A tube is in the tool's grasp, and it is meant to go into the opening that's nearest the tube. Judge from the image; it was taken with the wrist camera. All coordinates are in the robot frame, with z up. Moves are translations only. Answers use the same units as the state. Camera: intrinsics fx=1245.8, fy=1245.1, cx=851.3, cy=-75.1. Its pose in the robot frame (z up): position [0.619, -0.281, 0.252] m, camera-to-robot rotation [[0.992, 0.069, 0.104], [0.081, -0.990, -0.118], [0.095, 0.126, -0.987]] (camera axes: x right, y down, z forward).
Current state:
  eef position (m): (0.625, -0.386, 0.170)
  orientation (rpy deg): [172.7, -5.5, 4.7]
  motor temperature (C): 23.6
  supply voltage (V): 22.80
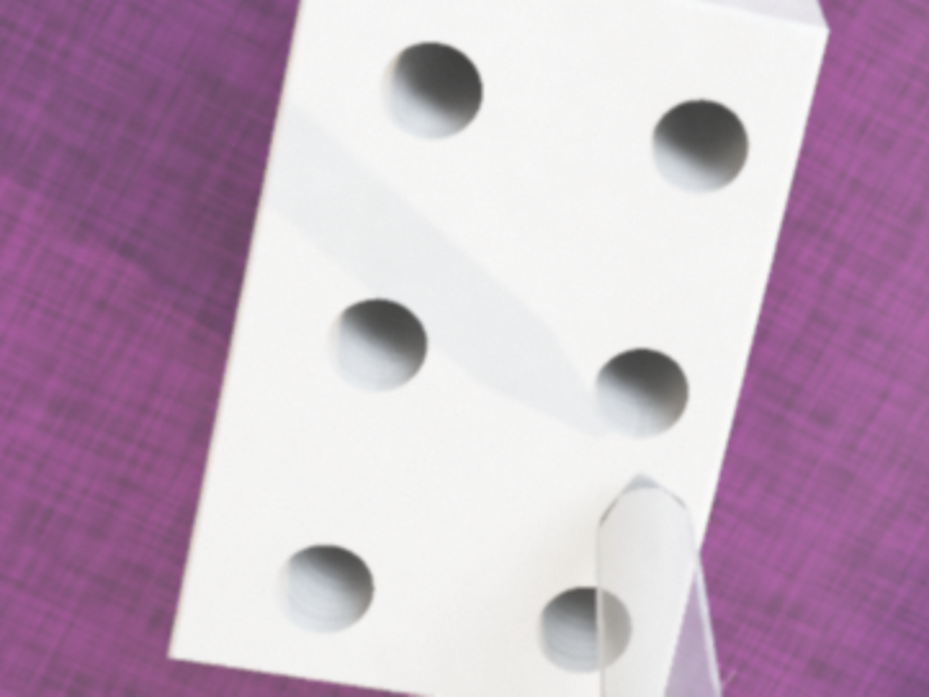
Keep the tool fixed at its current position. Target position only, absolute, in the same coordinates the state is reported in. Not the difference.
(0.625, -0.386, 0.170)
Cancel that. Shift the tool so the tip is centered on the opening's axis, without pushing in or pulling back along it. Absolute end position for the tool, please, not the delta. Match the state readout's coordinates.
(0.624, -0.375, 0.170)
